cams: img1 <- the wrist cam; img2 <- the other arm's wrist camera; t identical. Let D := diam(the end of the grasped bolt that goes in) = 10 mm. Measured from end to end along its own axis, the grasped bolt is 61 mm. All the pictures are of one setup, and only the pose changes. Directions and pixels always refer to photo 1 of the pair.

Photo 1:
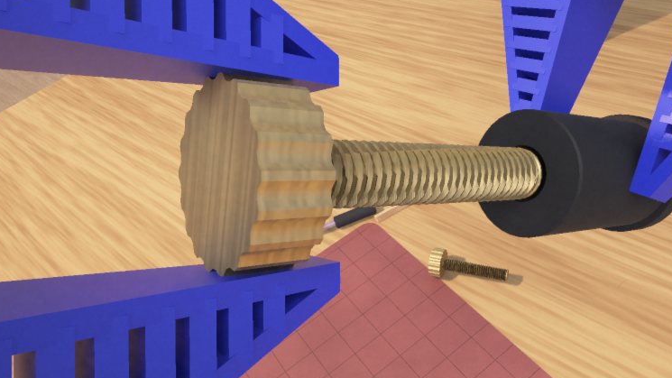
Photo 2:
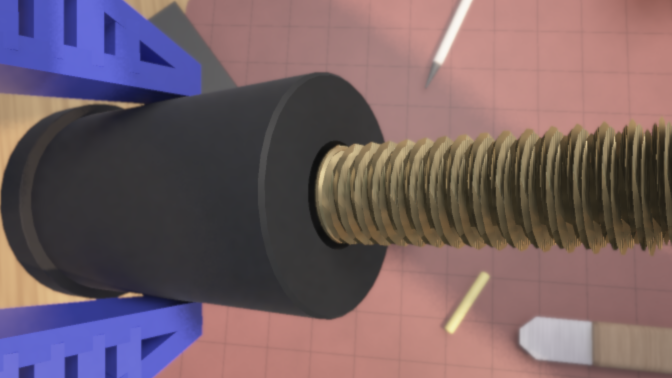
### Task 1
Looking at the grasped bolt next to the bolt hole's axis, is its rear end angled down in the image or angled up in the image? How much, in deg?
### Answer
0°
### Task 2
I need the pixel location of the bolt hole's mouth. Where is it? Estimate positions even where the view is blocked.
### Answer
(521, 173)

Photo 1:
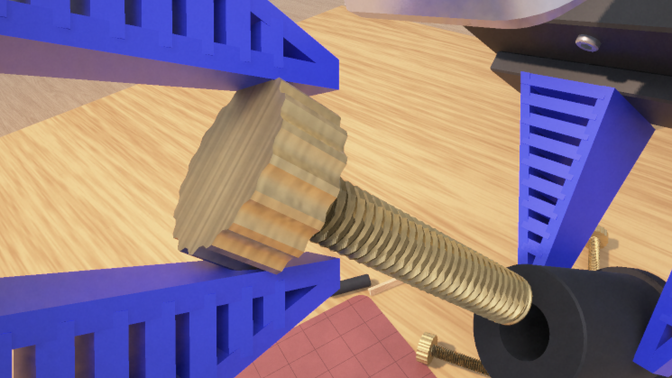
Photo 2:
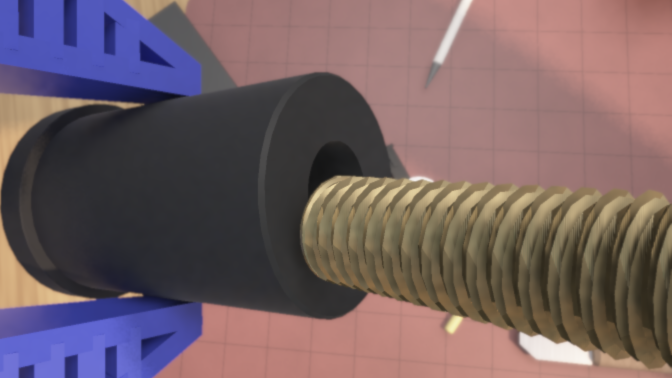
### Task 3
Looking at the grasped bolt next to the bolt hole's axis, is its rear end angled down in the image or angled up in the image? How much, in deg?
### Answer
Up, 15°
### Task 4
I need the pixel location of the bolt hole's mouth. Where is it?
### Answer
(523, 330)

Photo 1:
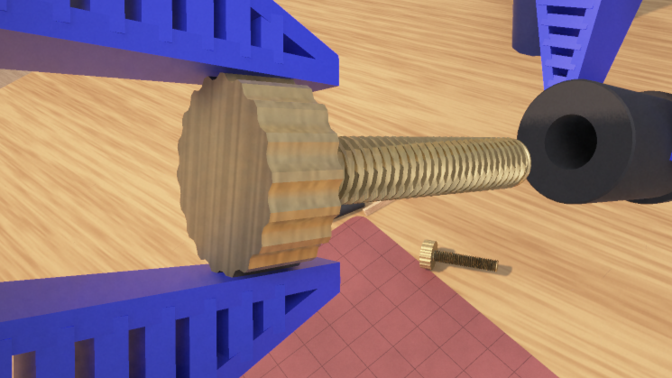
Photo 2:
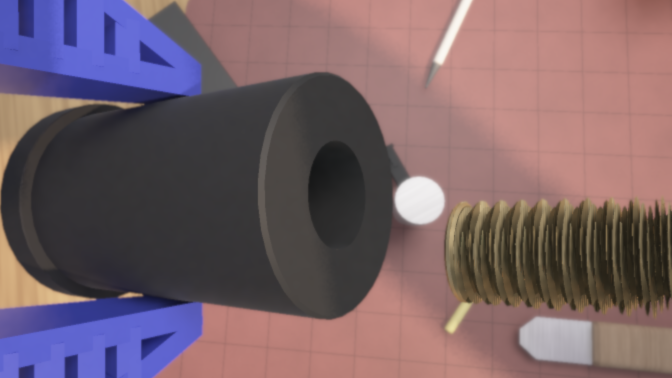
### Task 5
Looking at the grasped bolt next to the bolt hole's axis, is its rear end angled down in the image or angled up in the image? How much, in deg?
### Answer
Down, 2°
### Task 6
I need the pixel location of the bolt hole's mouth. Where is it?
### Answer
(569, 142)

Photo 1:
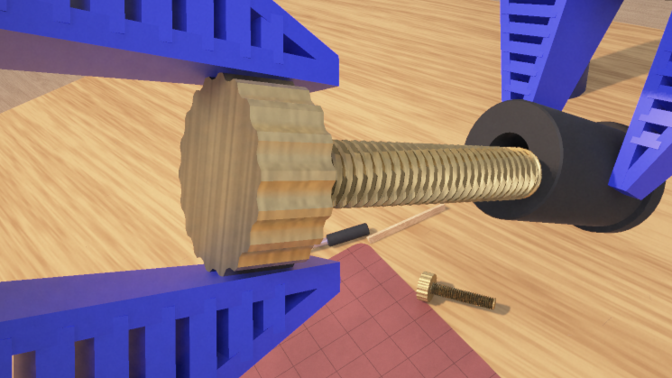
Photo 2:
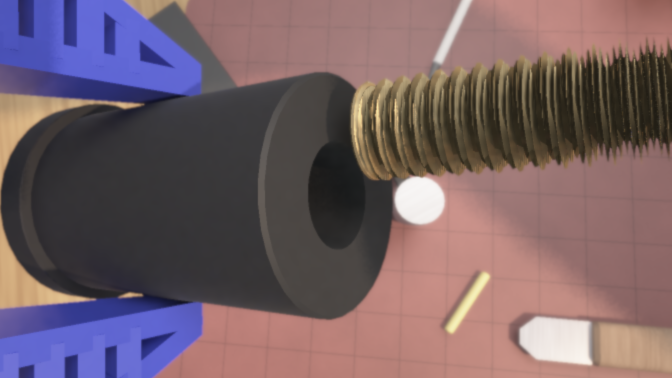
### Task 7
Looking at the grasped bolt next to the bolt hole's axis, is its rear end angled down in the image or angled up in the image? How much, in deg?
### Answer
Down, 6°
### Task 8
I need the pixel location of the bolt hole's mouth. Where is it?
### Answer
(506, 159)

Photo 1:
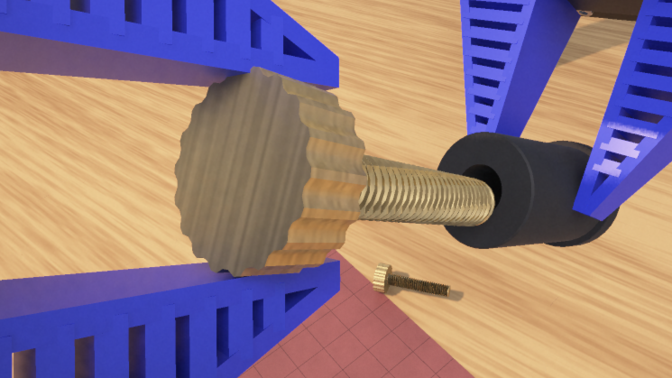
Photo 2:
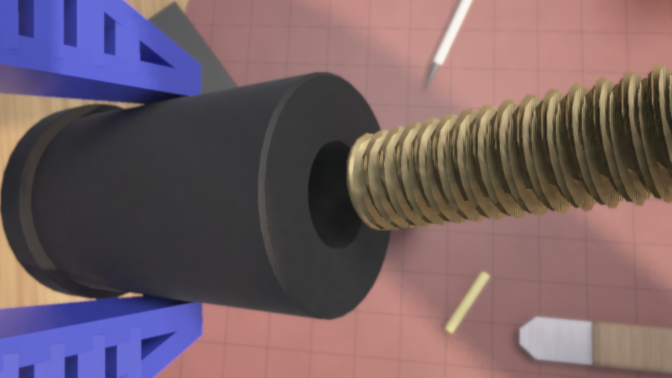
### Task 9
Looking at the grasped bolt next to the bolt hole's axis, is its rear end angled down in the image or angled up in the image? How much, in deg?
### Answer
Up, 3°
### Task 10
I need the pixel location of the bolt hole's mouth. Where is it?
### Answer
(479, 190)
